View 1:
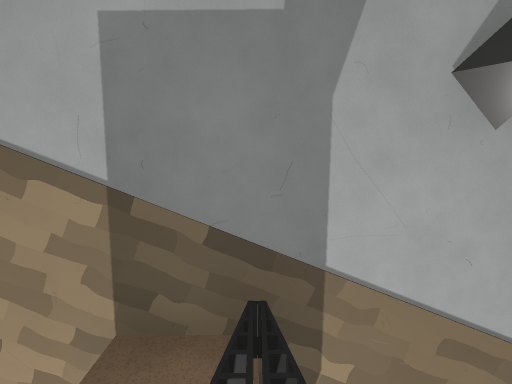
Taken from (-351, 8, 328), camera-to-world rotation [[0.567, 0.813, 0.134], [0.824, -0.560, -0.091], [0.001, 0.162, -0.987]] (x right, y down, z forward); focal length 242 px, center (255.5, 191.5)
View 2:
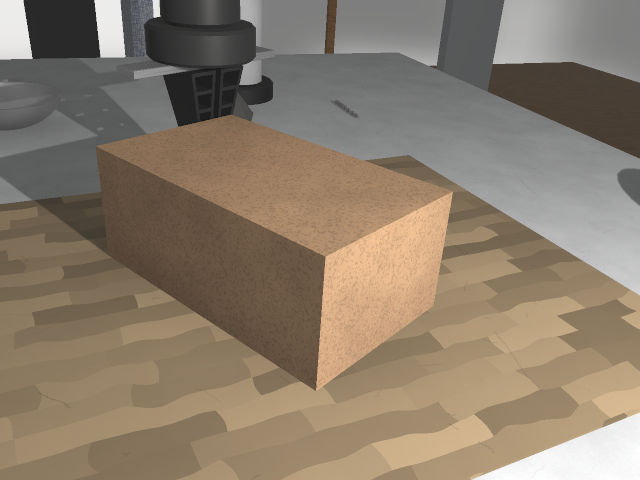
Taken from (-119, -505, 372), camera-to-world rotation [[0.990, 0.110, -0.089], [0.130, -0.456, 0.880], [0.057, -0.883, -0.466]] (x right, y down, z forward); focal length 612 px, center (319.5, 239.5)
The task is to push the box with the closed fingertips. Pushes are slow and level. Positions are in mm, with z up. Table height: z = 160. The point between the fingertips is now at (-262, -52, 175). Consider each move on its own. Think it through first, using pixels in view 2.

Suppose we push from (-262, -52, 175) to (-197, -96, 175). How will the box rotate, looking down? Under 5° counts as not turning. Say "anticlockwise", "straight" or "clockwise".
Center of mass: (265, 226)
Path: (205, 180) to (272, 211)
Looking along the push, its line passes 55 mm left of the center of mass.
Pushing on the left turns it clockwise.
Answer: clockwise

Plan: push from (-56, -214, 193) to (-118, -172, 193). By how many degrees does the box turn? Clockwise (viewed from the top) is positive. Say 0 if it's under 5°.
Center of mass: (265, 226)
Path: (484, 299) to (374, 250)
Looking along the push, its line passes 36 mm right of the center of mass.
Pushing on the right turns it counterclockwise.
Answer: -6

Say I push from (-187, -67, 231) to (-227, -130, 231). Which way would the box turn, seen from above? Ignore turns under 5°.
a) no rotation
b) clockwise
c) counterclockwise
Center of mass: (265, 226)
Path: (294, 129) to (220, 152)
Looking along the push, its line passes 54 mm right of the center of mass.
Pushing on the right turns it counterclockwise.
Answer: c

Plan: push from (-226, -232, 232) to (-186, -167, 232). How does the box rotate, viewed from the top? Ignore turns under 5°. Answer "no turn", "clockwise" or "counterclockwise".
Center of mass: (265, 226)
Path: (167, 214) to (268, 176)
The line of the push goes through the center of mass.
That leaves almost no lever to turn it.
Answer: no turn

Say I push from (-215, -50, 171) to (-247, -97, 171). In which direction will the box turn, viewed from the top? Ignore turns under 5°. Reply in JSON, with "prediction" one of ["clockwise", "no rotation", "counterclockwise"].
Center of mass: (265, 226)
Path: (261, 189) to (207, 209)
Looking along the push, its line passes 89 mm right of the center of mass.
Pushing on the right turns it counterclockwise.
Answer: {"prediction": "counterclockwise"}

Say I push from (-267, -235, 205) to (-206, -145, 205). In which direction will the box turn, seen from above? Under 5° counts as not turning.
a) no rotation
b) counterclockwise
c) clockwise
Center of mass: (265, 226)
Path: (93, 255) to (245, 199)
Looking along the push, its line passes 29 mm left of the center of mass.
Pushing on the left turns it clockwise.
Answer: c

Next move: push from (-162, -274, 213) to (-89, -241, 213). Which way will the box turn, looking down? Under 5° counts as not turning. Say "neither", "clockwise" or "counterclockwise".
Center of mass: (265, 226)
Path: (272, 305) to (431, 286)
Looking along the push, its line passes 107 mm right of the center of mass.
Pushing on the right turns it counterclockwise.
Answer: counterclockwise

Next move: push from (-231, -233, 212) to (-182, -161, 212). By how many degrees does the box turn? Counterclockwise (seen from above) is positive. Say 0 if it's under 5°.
Center of mass: (265, 226)
Path: (160, 248) to (276, 203)
The line of the push goes through the center of mass.
That leaves almost no lever to turn it.
Answer: 0
